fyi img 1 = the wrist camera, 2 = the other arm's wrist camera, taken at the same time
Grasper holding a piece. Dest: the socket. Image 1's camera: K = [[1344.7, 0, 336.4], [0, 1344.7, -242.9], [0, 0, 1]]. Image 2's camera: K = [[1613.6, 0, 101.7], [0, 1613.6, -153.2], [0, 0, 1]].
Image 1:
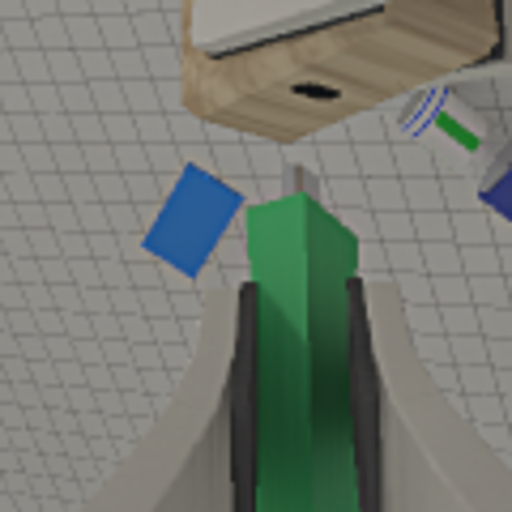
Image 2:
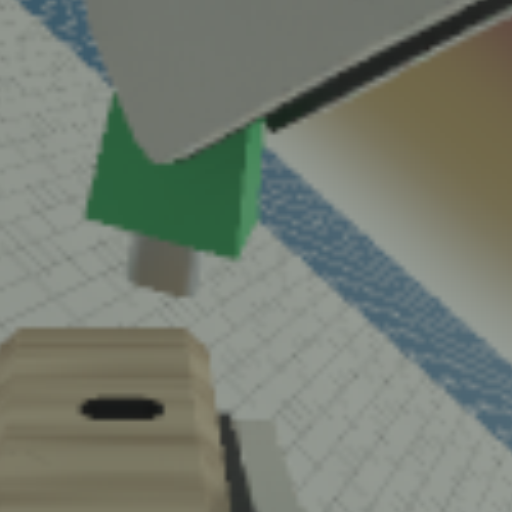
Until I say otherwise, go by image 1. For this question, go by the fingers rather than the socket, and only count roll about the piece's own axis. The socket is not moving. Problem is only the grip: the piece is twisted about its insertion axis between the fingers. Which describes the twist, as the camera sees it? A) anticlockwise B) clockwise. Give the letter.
A
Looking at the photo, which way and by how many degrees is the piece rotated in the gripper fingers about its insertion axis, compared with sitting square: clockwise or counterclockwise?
counterclockwise, 28.2°
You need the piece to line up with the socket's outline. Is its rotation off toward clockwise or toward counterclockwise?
It's off toward clockwise.
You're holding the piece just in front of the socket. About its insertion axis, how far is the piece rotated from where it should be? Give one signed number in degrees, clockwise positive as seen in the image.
+17.7°
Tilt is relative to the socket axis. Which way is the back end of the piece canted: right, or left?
It's canted left.
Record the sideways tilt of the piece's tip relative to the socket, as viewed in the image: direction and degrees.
Right, 1.6°
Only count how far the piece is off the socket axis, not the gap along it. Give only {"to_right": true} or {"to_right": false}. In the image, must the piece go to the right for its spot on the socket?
{"to_right": true}
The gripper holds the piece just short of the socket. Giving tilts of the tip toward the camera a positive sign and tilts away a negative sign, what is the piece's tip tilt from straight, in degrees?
-9.1°
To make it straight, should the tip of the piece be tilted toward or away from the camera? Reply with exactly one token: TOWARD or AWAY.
TOWARD
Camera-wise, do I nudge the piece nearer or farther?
farther
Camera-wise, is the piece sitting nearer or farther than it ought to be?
nearer
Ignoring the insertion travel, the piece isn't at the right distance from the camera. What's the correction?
Move it farther from the camera.
